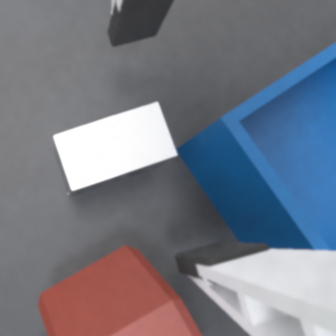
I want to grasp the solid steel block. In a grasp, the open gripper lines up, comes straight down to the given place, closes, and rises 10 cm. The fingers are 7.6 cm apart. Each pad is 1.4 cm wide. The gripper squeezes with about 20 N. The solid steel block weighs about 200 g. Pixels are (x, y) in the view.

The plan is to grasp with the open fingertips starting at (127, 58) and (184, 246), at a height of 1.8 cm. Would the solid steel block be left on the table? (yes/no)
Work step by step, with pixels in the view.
Way in: clear.
The fingers overlap it by 1.3 cm from their tips.
Width at the pads: 2.0 cm
Once gripped, the pads press on it head-on.
Weight: about 200 g
Center of mass: (109, 153), 1.7 cm horizontally from the middle of where it's gripped
The pads can hold that.
Answer: no
